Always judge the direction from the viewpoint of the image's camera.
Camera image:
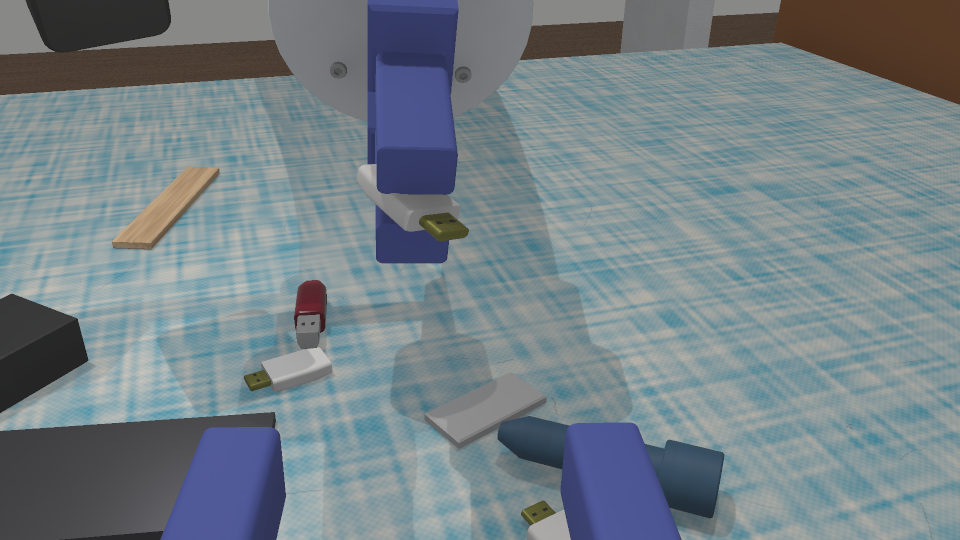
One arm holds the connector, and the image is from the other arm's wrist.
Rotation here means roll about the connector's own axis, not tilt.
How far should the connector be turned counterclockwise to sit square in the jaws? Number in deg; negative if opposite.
+17
